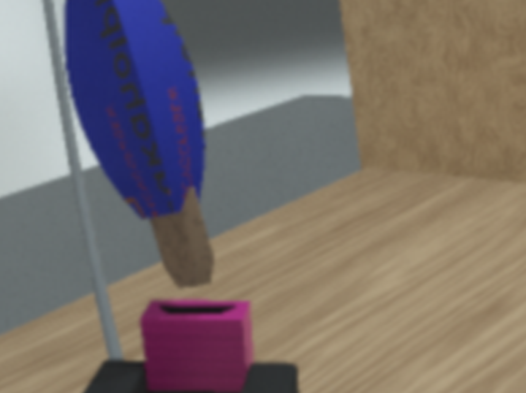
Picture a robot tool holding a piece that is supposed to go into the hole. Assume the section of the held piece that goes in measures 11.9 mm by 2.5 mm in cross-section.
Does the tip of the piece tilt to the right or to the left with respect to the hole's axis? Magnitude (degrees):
11° right
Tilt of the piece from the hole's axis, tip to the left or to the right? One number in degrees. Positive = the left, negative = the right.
-11
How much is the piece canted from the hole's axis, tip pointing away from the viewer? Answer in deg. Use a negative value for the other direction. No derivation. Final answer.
-15
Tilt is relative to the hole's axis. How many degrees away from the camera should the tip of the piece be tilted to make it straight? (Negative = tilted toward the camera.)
15°
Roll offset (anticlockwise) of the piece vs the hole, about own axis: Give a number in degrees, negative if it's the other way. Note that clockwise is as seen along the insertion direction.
-35
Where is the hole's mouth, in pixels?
(195, 309)
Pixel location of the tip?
(191, 286)
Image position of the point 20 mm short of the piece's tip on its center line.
(154, 162)
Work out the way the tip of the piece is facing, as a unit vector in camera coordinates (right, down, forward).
[0.25, 0.95, 0.18]
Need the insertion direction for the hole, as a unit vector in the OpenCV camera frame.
[0.02, 0.91, 0.41]
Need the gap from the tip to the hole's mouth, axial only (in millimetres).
4.1
